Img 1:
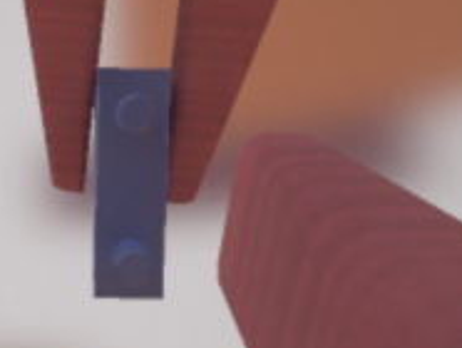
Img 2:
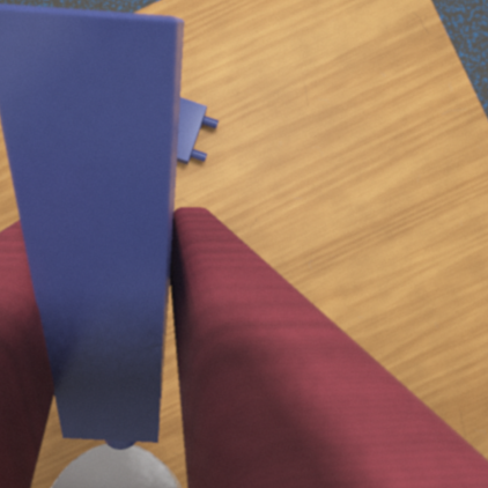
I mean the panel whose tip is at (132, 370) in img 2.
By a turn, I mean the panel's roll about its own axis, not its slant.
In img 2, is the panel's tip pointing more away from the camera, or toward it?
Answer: away
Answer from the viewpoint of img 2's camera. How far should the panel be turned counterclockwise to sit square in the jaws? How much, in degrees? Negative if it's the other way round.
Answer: +5.5
